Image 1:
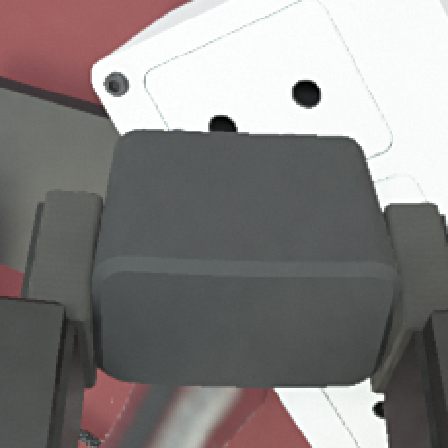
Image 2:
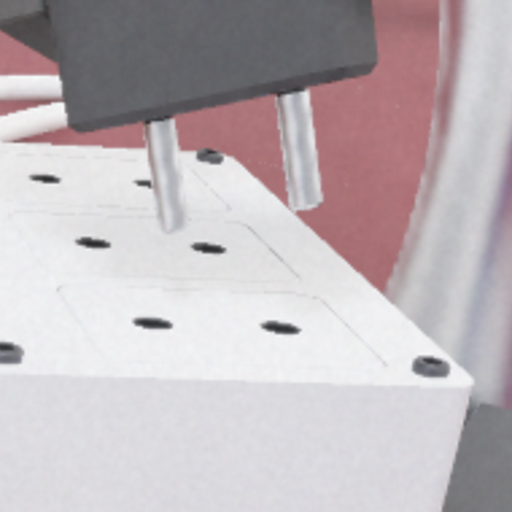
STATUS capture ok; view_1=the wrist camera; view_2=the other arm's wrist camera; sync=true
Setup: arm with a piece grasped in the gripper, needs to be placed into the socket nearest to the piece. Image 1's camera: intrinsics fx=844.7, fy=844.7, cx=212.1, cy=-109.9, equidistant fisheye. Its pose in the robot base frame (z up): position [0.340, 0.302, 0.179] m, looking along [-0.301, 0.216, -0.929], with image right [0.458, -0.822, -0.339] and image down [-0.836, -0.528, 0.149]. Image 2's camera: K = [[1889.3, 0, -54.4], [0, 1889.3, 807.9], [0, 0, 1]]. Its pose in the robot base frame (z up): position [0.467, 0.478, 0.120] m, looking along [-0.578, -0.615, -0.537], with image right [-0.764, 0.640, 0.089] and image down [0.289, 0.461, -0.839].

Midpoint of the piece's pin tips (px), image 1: (234,138)
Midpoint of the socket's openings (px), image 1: (263,111)
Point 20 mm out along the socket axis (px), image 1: (230,156)
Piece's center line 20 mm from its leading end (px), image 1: (237,208)
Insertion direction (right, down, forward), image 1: [0.34, -0.15, 0.93]
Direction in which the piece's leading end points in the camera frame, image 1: [-0.01, -0.29, 0.96]
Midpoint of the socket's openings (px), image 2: (216,325)
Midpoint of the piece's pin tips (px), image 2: (239,220)
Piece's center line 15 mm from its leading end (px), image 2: (223,106)
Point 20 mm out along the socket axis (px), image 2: (241,182)
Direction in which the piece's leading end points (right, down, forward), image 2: [0.19, 0.93, 0.31]
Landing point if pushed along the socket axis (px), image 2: (221,328)
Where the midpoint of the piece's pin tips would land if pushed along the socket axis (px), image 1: (259,105)

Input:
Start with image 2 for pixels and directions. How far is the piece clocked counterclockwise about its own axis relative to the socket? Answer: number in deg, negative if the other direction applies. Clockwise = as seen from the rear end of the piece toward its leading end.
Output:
-35

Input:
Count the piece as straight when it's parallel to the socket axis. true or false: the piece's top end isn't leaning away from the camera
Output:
false

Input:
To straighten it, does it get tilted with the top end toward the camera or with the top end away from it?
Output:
Top toward

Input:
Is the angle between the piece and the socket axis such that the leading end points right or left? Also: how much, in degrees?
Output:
Right, 18 degrees

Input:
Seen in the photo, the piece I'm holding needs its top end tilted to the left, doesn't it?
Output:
No

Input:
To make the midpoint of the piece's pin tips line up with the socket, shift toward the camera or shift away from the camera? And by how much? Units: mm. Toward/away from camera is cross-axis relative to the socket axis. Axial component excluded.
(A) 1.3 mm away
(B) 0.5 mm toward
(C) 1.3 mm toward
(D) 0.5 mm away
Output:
A

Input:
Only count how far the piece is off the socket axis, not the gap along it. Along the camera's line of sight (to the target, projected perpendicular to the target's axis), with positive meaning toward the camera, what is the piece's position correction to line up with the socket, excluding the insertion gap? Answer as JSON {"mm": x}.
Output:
{"mm": -1.3}
